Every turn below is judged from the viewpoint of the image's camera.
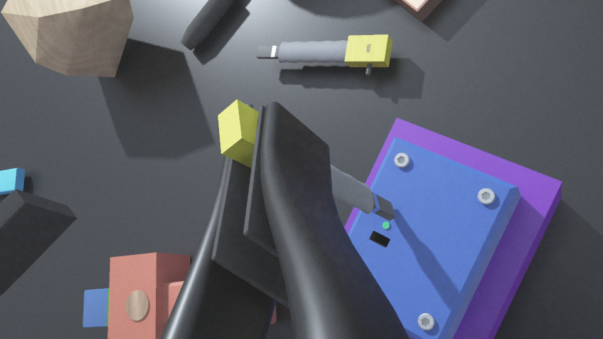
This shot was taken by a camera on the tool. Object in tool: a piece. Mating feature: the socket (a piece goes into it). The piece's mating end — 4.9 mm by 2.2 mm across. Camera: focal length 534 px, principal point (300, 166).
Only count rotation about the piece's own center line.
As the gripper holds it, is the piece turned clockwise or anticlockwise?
Clockwise
